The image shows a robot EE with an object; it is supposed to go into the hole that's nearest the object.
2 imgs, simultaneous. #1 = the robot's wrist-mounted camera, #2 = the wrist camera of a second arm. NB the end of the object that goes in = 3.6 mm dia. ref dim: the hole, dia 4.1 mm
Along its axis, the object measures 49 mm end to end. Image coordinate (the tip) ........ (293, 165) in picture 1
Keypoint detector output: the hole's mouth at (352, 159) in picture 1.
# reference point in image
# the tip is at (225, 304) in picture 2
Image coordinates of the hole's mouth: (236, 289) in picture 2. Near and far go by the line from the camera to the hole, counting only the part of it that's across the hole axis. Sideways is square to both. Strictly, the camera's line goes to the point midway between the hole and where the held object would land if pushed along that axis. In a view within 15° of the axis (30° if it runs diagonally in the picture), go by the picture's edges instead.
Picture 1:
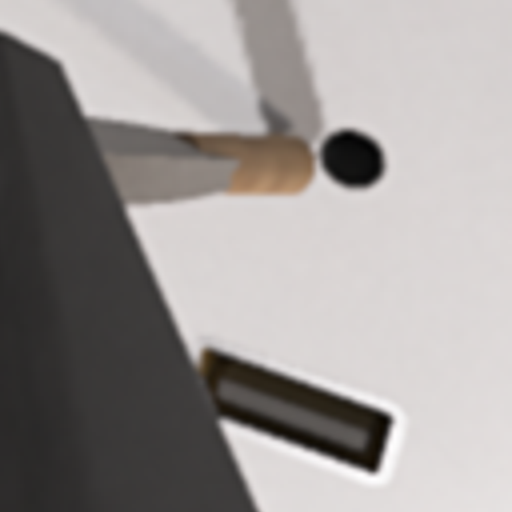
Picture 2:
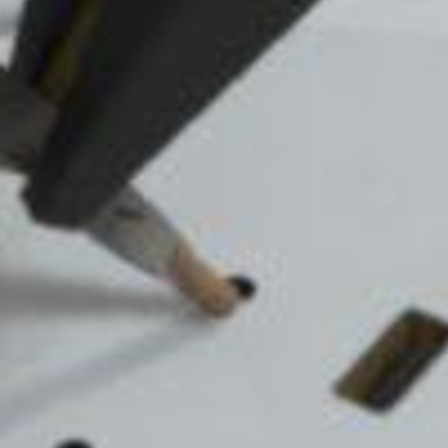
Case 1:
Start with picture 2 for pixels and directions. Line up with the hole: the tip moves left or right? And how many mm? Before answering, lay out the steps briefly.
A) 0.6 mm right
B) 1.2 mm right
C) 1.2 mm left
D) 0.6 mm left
Tip at (225, 304), hole at (236, 289)
Gap along the axis ≈ 1.0 mm
Pushed straight in, it lands at (226, 311)
Its miss has a component of 12.0 px left
Scale that way ≈ 10.25 px/mm
Offset = 12.0 / 10.25 = 1.2 mm
Final answer: B
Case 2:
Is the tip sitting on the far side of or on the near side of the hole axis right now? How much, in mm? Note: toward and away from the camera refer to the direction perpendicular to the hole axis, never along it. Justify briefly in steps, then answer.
Picture 2: tip at (225, 304), hole at (236, 289)
Picture 1: tip at (293, 165), hole at (352, 159)
Let g be the gap along the axis, d the offset away from picture 2's camera, and s the offset to the right in picture 2
s ≈ -1.2 mm
In picture 2 it looks -1.3 mm out along the axis: 0.73 g + 0.69 d = -1.3
In picture 1 it looks 2.1 mm out along the axis: 0.51 g - 0.7 d + 0.49 s = 2.1
Solving: g = 1.1 mm, d = -3.0 mm
Final answer: 3.0 mm to the near side
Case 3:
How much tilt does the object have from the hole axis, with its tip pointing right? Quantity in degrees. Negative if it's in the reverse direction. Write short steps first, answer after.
Tip at (225, 304)
30 mm back along its center line: (37, 152)
If it were straight, that would be at (200, 63)
The difference has a component of 171.3 px left
At about 11.14 px/mm, that's 171.3 / 11.14 = 15.4 mm
Its rear end leans asin(15.4 / 30) = 31° that way, so its tip points right
Final answer: 31
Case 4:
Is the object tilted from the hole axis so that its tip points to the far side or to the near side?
far side
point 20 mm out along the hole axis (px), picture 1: (245, 331)
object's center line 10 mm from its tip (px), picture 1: (182, 162)
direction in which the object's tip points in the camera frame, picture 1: [0.75, 0.03, 0.66]
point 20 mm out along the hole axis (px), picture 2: (220, 134)
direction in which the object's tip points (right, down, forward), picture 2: [0.63, 0.48, 0.61]
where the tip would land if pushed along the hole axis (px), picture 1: (298, 157)
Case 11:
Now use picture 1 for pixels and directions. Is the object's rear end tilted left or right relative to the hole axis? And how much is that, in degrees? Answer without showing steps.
31° left
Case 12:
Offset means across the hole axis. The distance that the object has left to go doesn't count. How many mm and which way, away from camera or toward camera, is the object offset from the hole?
1.9 mm away from the camera.
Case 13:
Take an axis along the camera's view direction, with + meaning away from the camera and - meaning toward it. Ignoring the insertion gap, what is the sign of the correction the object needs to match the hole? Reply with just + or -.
-
